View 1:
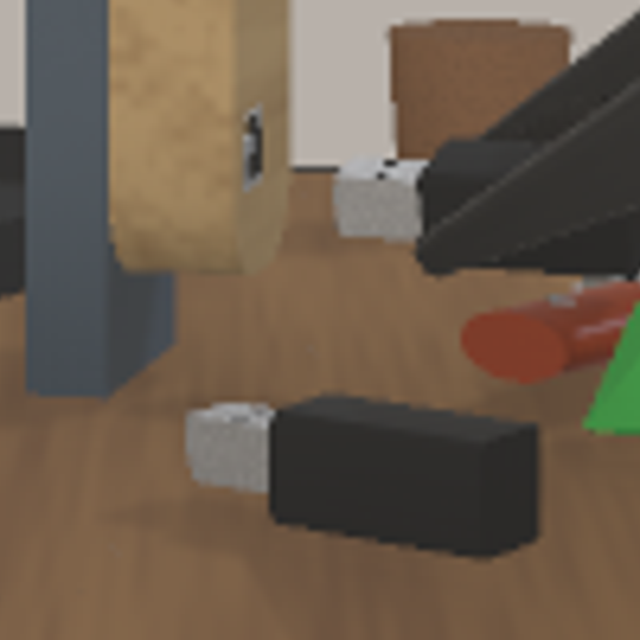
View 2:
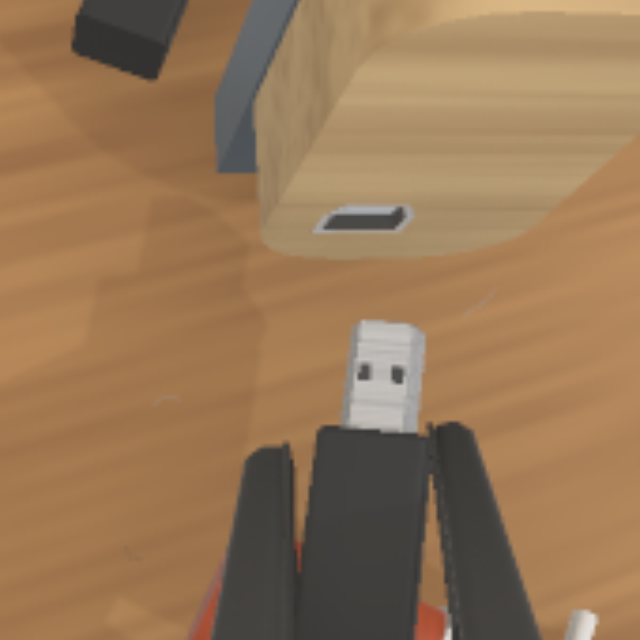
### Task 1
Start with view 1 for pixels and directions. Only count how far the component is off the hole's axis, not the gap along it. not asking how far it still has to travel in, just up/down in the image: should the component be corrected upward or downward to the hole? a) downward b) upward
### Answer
b
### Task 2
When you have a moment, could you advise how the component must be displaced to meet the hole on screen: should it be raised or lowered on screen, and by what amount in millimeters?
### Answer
Raised, 5 mm
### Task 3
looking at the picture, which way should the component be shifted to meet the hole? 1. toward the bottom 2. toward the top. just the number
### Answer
2
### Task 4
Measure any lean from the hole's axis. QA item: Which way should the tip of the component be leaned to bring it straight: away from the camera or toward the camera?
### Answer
The tip should be leaned 12° toward the camera.
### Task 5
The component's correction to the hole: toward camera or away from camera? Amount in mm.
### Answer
Toward camera, 4 mm.
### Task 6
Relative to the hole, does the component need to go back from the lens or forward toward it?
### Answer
Forward toward the lens, 4 mm.
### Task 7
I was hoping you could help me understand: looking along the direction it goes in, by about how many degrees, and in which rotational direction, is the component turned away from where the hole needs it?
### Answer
17° counterclockwise
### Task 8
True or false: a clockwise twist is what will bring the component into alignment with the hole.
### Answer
True
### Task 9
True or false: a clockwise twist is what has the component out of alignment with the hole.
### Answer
False
